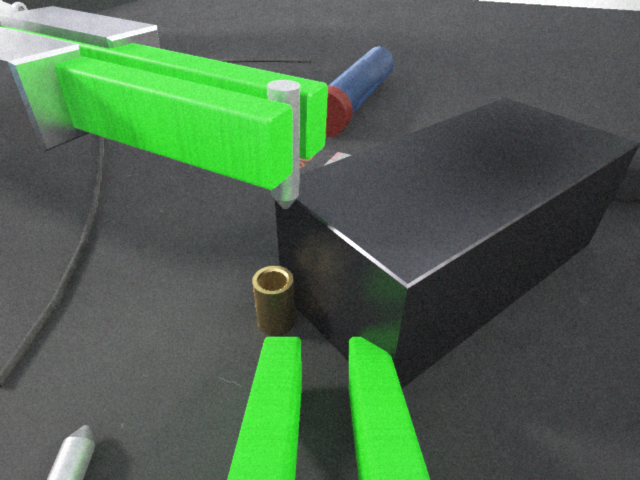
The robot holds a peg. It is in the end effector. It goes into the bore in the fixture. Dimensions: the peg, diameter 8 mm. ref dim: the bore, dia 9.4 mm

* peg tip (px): (285, 207)
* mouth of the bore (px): (272, 279)
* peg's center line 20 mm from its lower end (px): (284, 144)
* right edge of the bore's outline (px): (287, 278)
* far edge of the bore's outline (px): (272, 269)
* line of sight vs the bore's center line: 46°
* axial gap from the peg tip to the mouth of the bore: 26.9 mm
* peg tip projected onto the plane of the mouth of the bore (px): (288, 273)
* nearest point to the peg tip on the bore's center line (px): (267, 212)
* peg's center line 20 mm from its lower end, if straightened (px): (282, 145)
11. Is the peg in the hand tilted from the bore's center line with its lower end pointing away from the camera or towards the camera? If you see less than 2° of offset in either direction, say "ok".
ok
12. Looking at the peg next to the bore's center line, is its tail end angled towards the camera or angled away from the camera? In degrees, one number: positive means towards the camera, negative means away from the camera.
-1
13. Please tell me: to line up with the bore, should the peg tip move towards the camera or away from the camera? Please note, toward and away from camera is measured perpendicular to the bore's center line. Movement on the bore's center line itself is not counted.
towards
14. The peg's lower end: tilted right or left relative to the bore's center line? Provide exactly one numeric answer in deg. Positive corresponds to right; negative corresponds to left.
-2
